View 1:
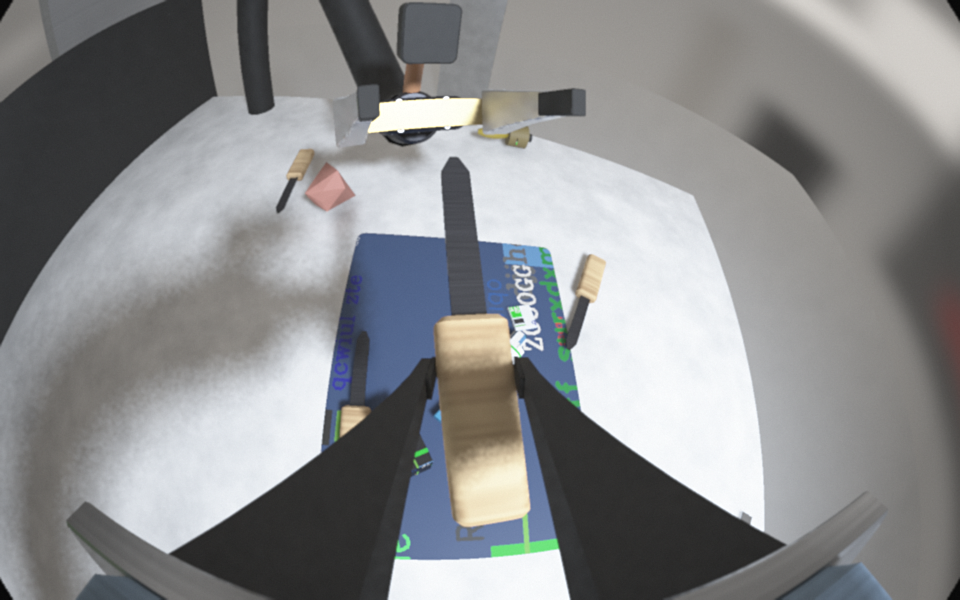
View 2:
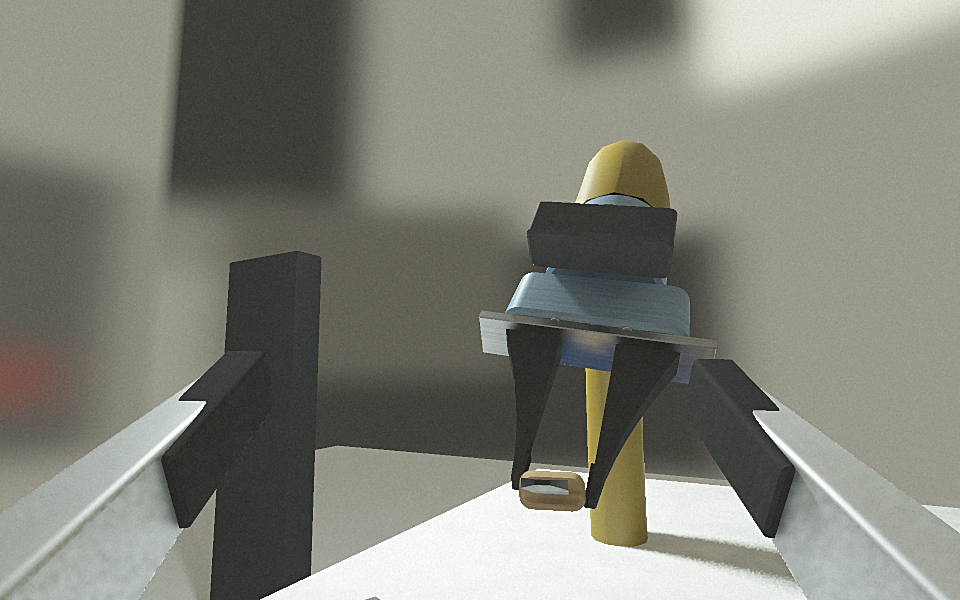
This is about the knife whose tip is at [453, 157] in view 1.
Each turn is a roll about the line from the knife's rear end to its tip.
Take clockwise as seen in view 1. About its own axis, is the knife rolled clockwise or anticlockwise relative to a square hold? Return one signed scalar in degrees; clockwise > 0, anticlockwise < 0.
10
